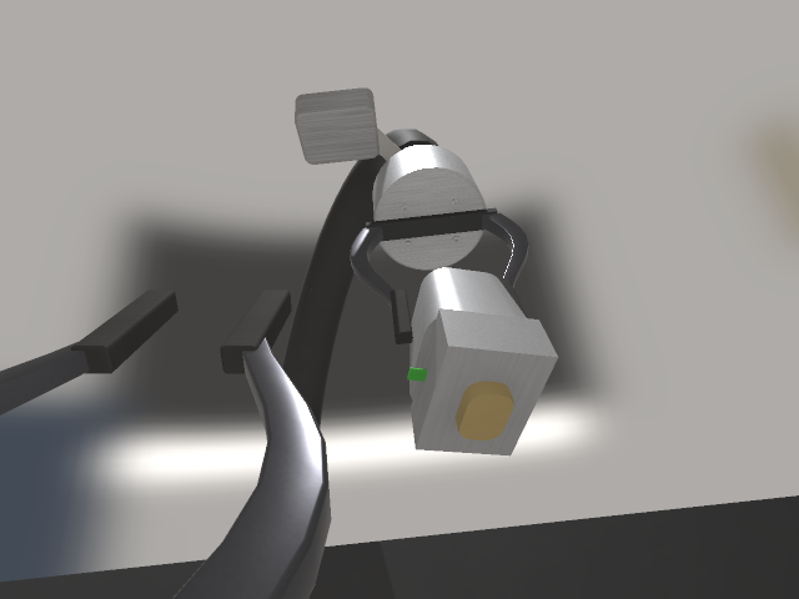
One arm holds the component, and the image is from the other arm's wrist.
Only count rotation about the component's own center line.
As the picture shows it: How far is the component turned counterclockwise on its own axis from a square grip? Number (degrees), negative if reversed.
-16
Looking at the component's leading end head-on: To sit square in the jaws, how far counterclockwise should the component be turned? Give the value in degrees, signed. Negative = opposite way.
+16
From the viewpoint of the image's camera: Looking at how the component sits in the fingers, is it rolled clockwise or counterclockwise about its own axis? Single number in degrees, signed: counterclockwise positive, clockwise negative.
-16
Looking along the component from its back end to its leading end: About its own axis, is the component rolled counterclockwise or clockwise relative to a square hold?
Counterclockwise
